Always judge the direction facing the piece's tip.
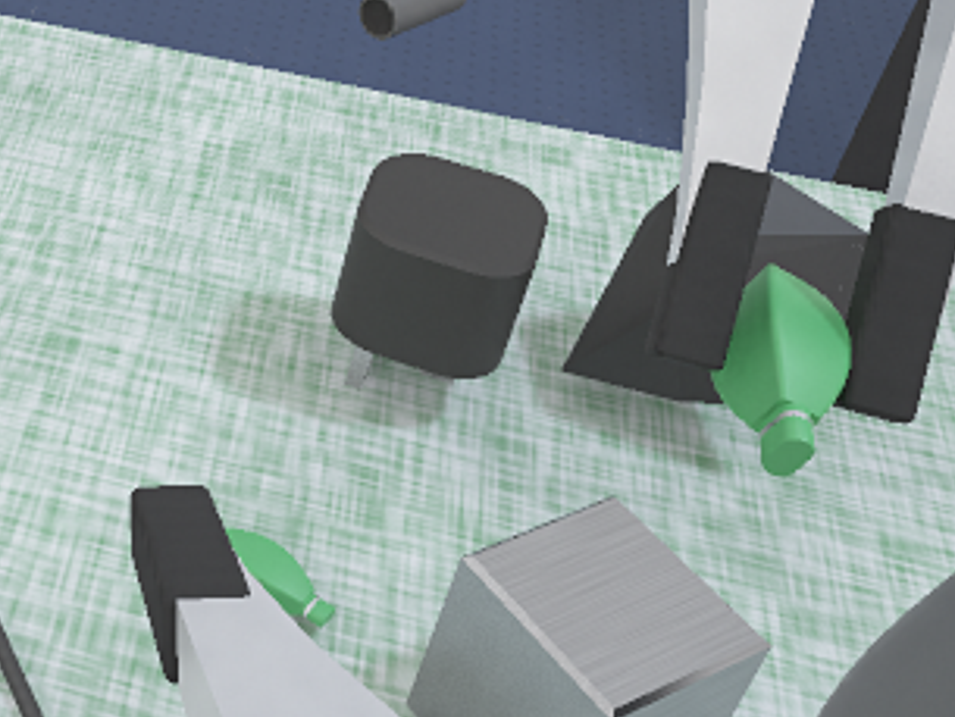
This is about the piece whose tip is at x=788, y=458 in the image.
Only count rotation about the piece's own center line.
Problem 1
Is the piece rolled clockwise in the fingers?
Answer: Yes
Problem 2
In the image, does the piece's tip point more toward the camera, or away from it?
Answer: Toward
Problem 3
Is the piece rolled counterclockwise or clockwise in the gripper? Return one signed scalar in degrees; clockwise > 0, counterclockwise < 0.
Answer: 18
